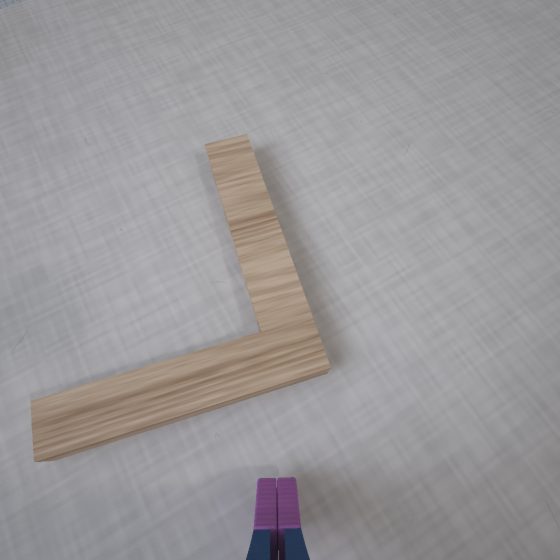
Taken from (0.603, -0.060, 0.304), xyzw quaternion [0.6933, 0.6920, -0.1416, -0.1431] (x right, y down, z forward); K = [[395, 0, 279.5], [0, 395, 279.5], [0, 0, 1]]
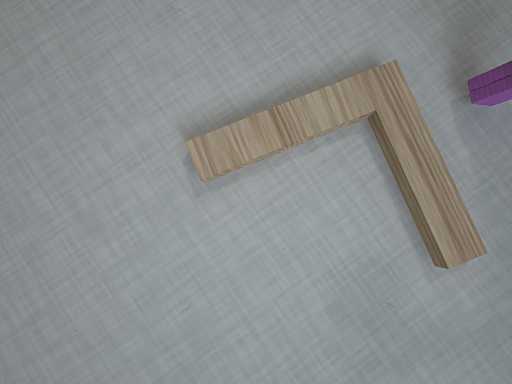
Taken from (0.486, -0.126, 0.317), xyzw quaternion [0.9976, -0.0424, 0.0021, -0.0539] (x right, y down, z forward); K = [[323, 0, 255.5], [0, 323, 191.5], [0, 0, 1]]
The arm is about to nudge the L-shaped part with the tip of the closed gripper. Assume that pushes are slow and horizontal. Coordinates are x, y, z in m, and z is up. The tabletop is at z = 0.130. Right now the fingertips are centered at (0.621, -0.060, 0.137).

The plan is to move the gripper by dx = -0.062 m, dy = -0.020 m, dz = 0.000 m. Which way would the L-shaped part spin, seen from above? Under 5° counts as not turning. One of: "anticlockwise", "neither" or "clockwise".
neither

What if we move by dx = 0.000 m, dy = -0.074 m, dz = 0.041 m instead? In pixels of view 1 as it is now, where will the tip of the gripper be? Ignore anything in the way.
(5, 524)
